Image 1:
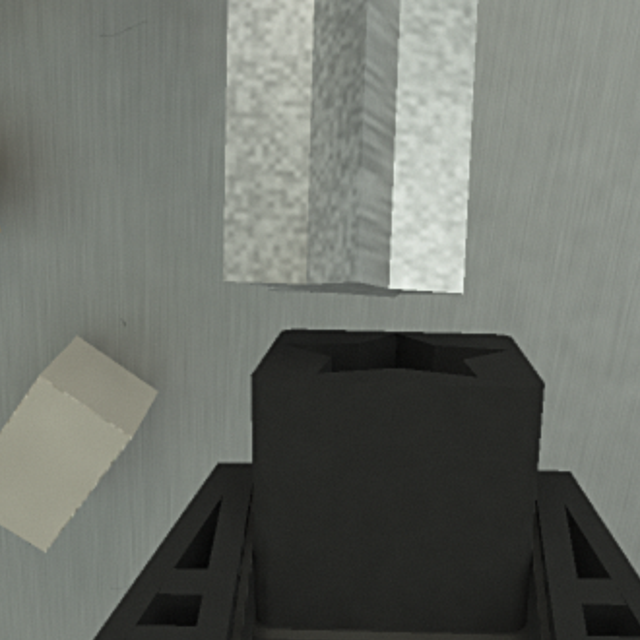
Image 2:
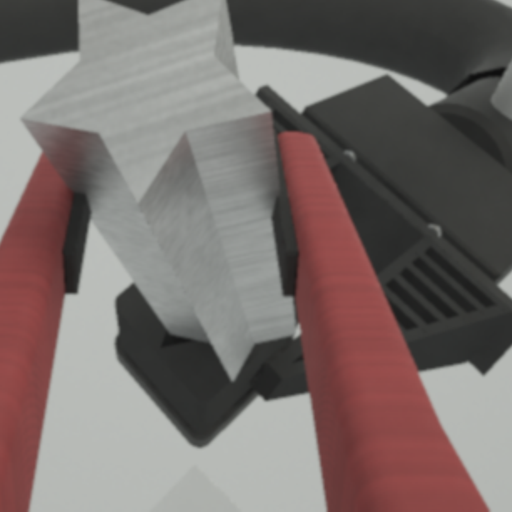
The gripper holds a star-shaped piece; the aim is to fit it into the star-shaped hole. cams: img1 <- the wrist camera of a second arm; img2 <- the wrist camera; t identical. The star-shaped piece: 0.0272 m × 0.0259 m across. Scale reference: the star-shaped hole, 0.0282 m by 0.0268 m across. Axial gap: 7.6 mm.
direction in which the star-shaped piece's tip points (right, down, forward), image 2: [0.13, 0.47, 0.87]
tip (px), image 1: (341, 289)

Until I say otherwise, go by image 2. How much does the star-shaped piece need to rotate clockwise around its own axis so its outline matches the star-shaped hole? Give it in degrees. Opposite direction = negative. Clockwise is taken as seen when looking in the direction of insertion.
-27

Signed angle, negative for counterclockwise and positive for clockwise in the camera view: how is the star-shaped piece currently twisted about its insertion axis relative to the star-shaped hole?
27°

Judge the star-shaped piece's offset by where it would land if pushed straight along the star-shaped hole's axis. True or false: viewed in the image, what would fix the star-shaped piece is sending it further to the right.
False

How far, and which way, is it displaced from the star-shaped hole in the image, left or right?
5.5 mm right

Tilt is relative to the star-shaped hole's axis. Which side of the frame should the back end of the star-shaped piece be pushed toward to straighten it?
Right

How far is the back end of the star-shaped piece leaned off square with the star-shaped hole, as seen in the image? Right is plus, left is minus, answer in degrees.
-7°
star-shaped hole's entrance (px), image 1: (397, 354)
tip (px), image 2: (233, 313)

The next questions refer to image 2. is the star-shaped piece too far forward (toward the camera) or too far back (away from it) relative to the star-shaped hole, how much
too far forward, 3.9 mm

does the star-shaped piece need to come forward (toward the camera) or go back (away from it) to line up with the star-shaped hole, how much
back, 3.9 mm
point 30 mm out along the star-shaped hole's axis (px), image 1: (404, 85)
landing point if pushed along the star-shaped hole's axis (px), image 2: (231, 324)
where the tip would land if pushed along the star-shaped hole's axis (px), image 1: (340, 353)

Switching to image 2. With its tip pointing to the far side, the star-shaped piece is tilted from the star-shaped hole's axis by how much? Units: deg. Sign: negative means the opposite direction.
+8

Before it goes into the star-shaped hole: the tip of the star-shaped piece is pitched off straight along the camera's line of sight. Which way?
Away from the lens
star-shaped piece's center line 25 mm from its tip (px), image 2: (222, 284)
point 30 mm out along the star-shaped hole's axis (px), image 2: (214, 251)
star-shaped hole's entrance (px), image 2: (209, 304)
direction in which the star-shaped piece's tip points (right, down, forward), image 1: [-0.04, 0.99, 0.13]
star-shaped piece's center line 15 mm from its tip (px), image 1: (345, 157)
